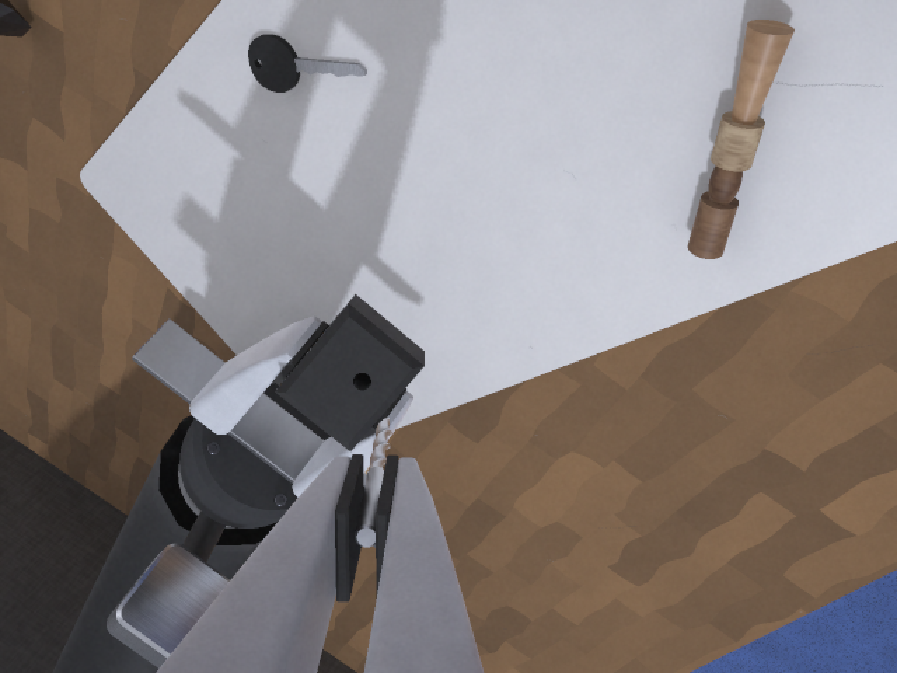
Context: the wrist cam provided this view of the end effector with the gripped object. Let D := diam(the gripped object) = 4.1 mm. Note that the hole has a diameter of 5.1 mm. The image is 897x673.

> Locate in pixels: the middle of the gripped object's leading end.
[385, 425]

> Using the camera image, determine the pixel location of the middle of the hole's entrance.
[362, 381]

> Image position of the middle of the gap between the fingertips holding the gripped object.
[375, 494]

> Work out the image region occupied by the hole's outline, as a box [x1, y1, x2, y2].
[353, 372, 371, 390]

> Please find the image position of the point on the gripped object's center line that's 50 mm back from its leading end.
[372, 501]

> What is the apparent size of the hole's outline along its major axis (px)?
18 px

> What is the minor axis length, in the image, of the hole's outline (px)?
18 px

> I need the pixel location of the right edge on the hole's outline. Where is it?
[371, 381]

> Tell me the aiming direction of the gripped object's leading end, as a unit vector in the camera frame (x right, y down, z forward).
[-0.03, -0.17, 0.98]

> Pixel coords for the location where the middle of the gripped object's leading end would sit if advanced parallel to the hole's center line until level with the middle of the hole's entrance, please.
[389, 397]

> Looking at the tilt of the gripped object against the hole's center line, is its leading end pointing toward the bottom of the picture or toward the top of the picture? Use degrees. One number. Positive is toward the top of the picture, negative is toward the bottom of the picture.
0.0

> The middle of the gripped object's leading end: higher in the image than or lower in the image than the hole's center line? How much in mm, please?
Lower, 5 mm

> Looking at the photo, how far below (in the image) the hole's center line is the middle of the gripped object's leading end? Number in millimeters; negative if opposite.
5

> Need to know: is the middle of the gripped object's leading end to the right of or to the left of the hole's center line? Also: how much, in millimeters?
Right, 8 mm
